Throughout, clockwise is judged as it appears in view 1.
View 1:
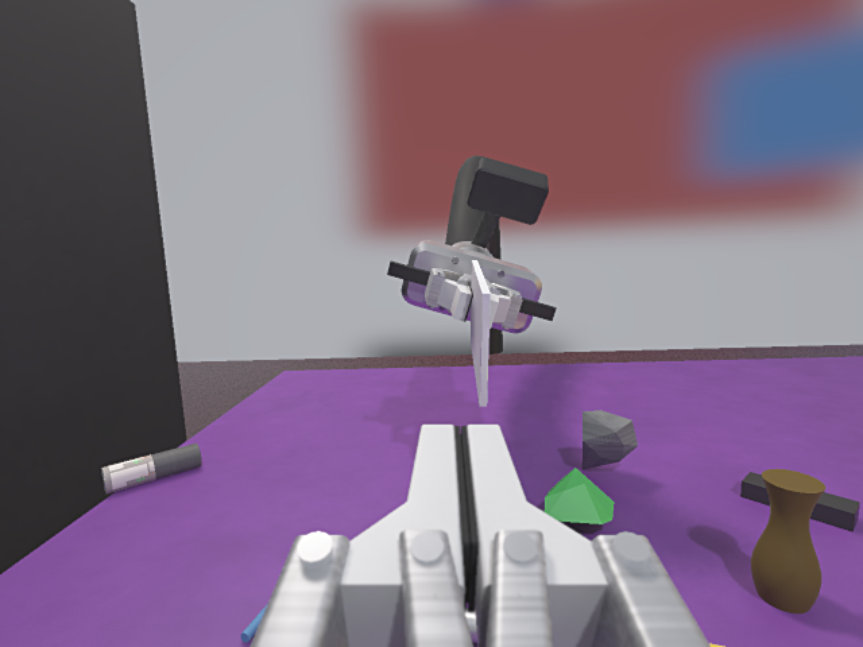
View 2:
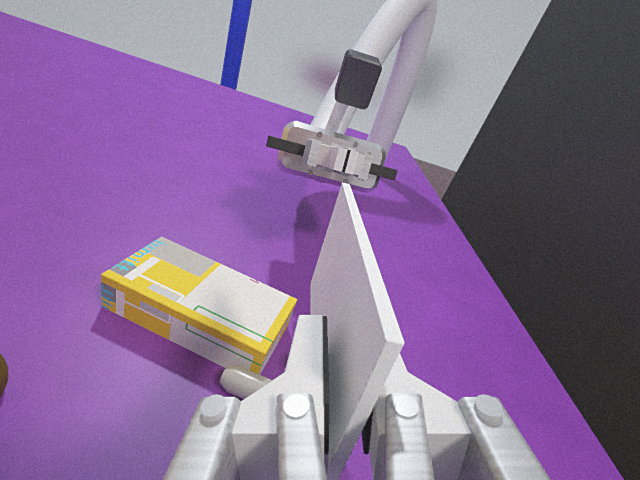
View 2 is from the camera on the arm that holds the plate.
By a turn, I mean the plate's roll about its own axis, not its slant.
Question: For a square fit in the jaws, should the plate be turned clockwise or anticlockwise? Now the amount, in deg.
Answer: Clockwise, 16°
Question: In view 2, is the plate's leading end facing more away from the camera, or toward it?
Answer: Away
